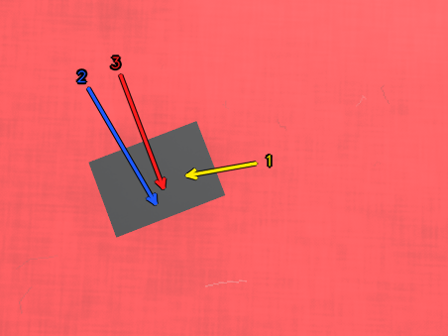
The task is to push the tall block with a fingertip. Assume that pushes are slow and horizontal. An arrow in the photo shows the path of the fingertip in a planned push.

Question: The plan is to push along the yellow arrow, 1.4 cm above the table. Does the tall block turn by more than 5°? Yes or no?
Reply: No
